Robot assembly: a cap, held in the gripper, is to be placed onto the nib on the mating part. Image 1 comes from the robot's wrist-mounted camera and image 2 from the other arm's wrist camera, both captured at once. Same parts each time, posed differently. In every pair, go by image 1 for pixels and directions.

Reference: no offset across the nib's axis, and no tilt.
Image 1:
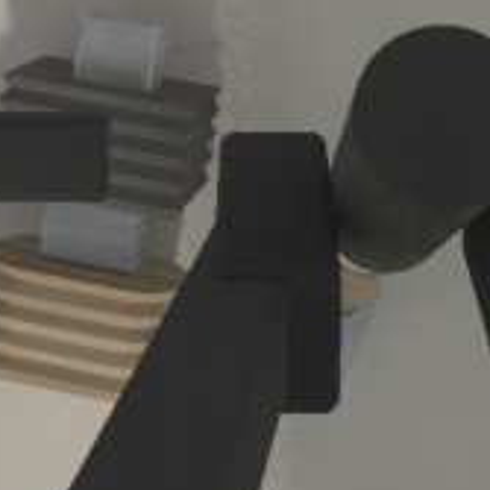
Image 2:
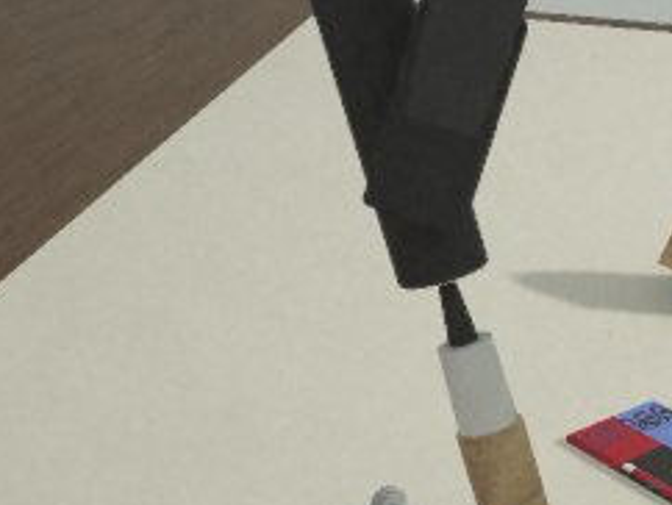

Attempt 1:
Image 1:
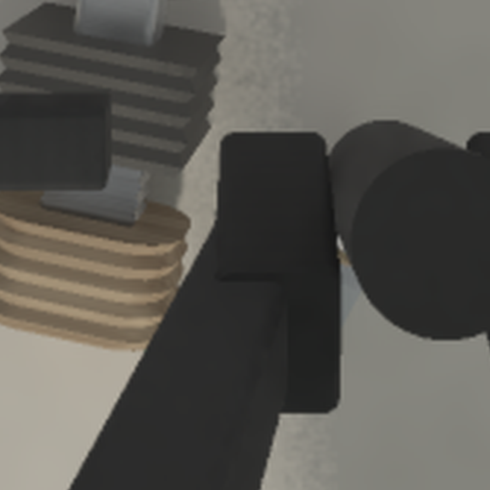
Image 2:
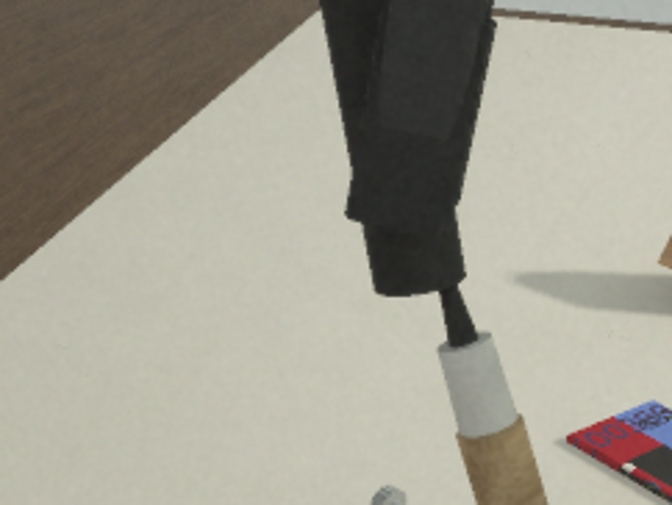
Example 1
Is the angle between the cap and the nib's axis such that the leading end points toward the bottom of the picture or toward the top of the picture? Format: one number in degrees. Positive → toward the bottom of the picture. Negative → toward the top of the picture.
-7
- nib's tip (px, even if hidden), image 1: [385, 220]
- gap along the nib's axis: 1.2 mm

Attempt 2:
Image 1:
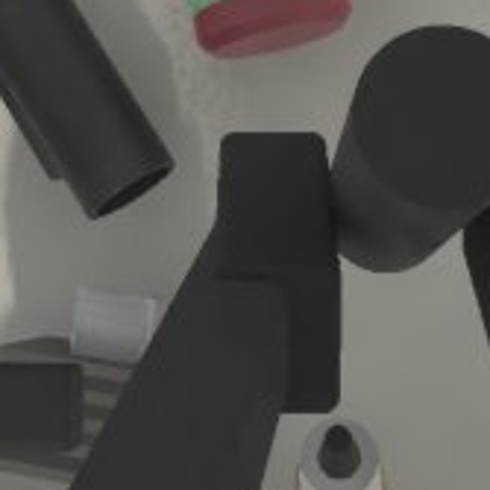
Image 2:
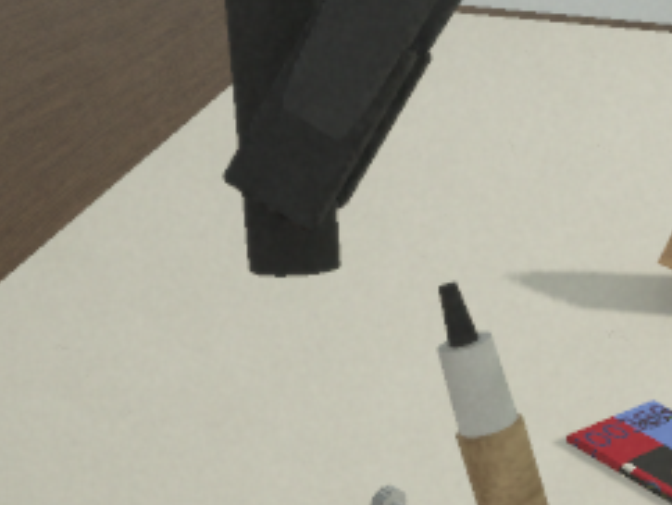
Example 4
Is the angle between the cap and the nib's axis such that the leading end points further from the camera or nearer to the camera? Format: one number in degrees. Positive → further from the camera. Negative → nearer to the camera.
+13
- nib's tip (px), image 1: [338, 438]
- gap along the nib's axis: 7.3 mm

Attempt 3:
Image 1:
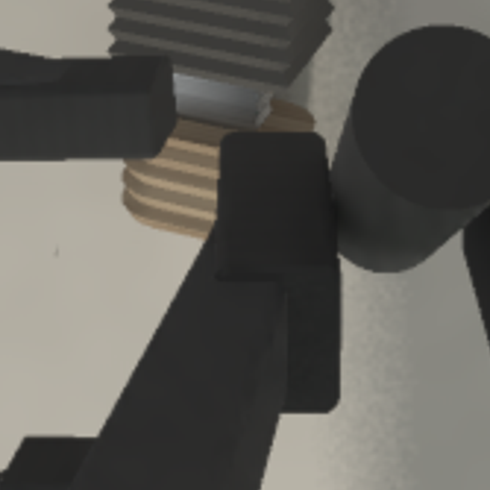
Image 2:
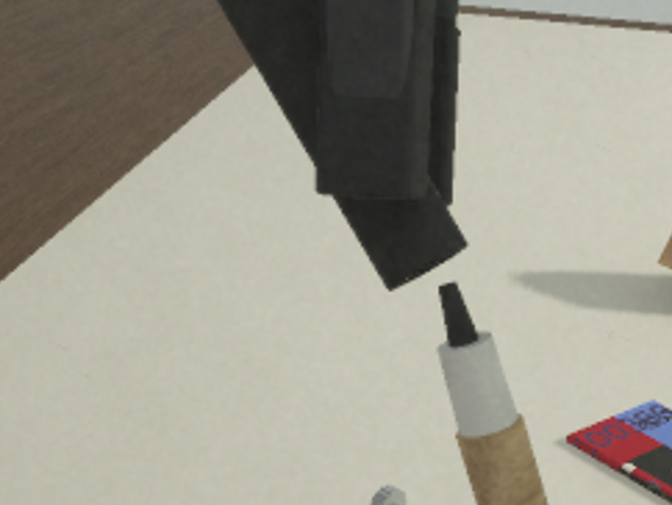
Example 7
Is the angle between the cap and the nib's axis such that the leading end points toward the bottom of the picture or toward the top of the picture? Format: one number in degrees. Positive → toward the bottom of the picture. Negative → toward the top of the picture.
+16
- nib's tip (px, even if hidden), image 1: [382, 222]
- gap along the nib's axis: 3.1 mm

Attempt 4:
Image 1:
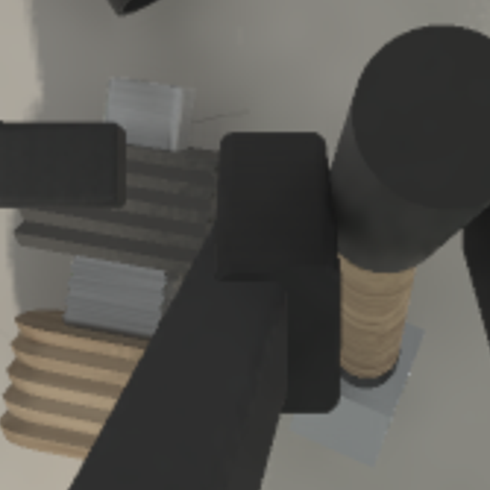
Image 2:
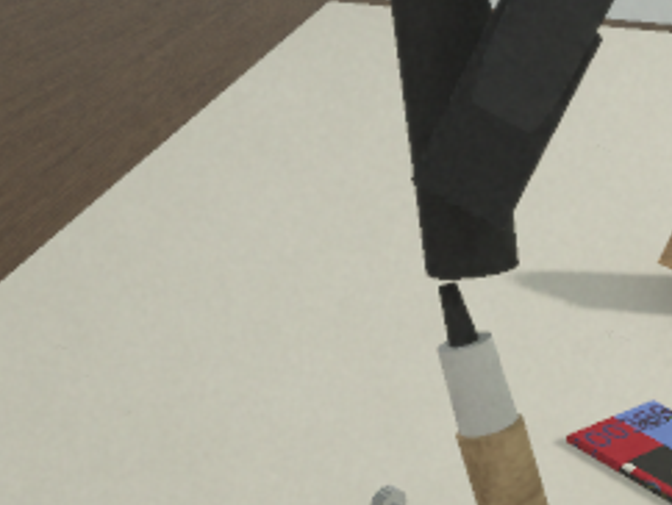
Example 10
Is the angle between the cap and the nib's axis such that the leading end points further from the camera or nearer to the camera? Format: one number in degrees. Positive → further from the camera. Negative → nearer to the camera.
+9
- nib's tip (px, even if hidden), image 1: [383, 173]
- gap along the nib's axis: 1.3 mm
